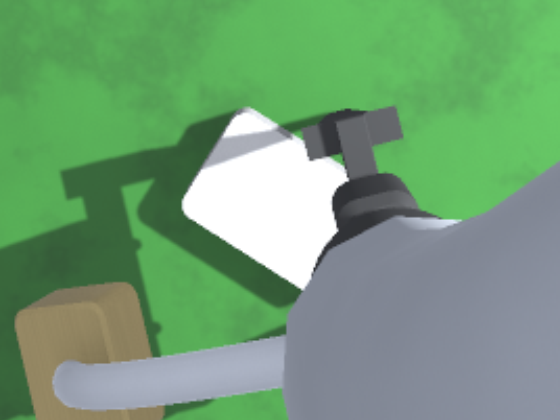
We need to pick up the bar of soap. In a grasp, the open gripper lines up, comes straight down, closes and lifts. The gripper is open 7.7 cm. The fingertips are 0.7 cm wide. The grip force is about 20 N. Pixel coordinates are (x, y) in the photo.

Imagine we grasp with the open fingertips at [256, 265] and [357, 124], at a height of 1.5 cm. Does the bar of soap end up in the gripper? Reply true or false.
true
